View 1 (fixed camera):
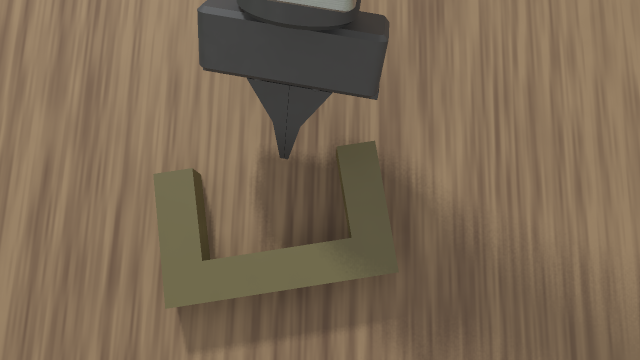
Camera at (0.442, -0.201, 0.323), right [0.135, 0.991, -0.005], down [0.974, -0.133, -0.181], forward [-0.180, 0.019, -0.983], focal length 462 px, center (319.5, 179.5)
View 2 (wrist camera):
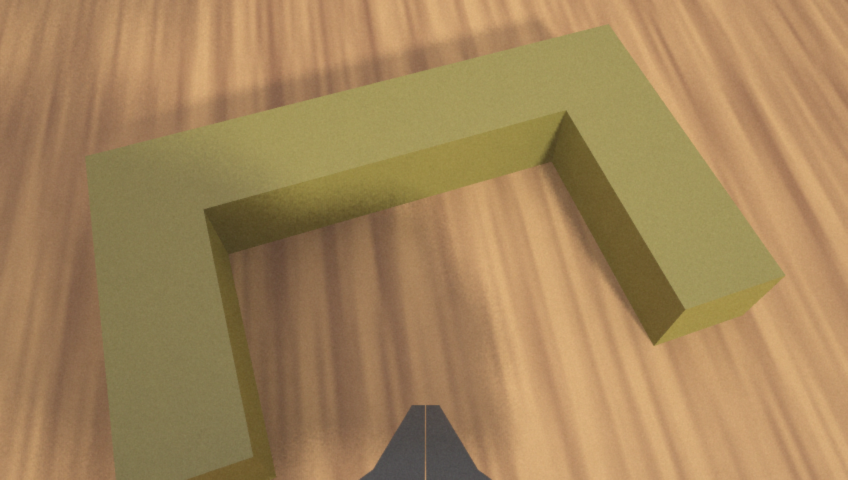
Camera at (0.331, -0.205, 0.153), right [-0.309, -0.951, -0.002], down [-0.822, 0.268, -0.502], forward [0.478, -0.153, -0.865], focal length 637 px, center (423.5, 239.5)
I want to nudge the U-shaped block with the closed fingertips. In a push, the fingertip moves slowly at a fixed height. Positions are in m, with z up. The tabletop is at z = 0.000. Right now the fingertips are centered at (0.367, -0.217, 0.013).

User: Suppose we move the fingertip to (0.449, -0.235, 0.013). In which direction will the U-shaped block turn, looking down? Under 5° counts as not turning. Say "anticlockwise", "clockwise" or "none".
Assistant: none

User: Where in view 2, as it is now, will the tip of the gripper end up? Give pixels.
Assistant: (395, 118)

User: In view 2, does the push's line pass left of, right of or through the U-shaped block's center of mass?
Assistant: Through it
